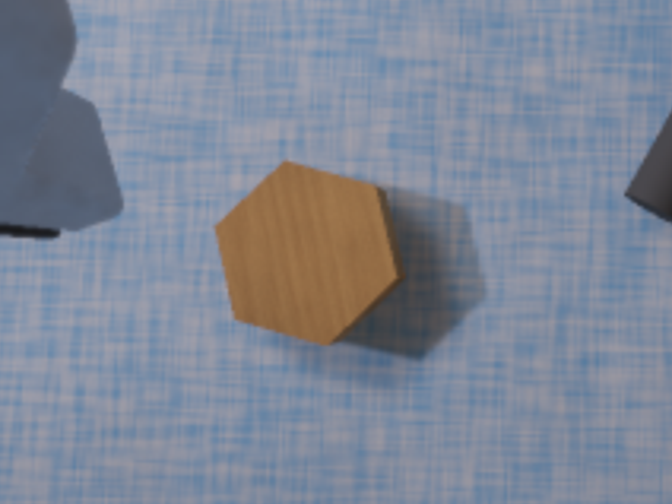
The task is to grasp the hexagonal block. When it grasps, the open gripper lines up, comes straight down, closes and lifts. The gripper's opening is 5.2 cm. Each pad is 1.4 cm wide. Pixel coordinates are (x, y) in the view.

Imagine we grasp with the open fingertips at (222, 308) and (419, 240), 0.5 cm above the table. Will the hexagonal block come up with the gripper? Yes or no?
Yes
